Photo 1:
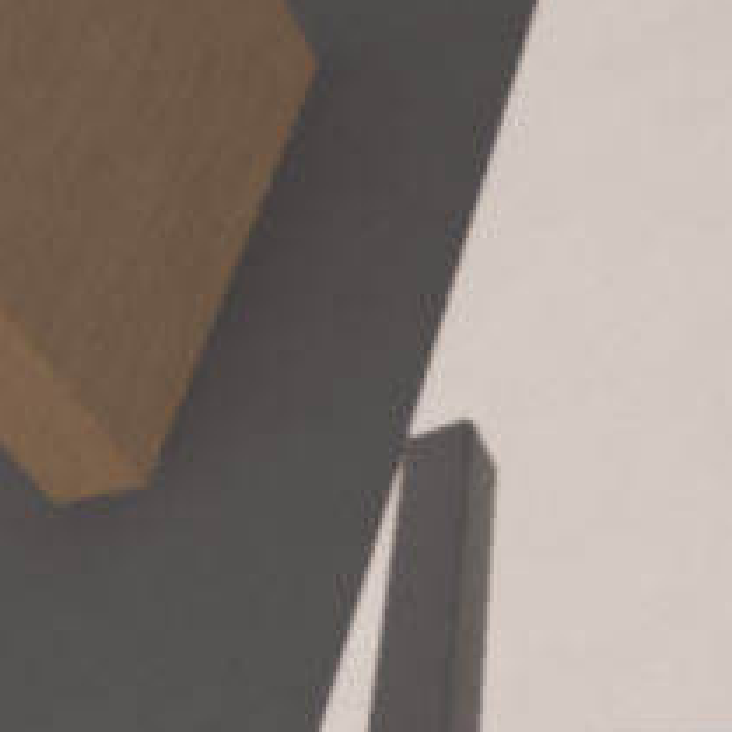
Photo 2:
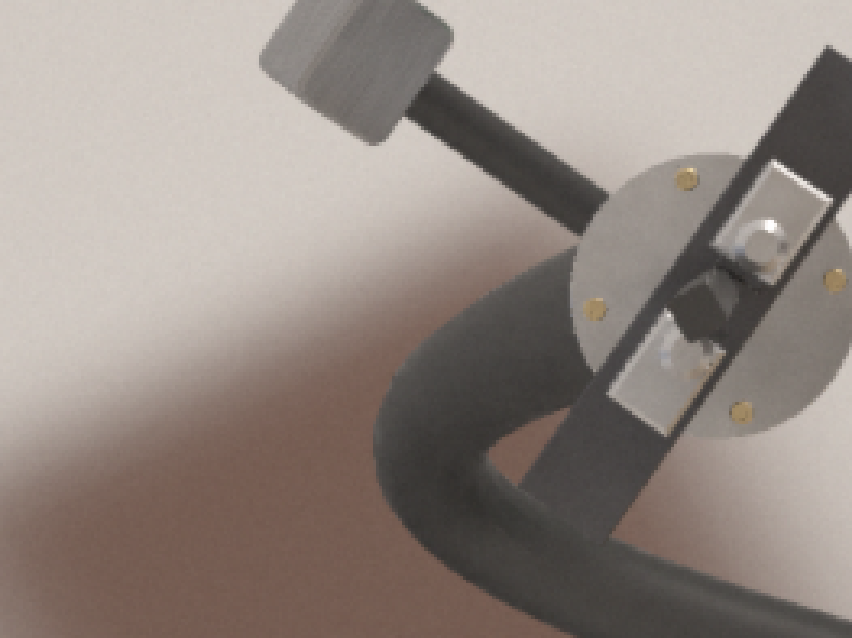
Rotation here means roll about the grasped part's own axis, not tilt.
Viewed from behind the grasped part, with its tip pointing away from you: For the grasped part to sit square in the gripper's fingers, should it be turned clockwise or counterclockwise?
Clockwise
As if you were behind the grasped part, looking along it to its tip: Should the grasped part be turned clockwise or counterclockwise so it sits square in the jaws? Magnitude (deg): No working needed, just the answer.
25° clockwise
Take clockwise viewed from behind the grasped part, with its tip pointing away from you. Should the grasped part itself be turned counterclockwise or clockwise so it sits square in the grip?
Clockwise
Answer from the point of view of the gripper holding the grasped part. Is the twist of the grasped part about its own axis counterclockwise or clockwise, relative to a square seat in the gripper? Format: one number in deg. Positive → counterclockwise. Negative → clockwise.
25
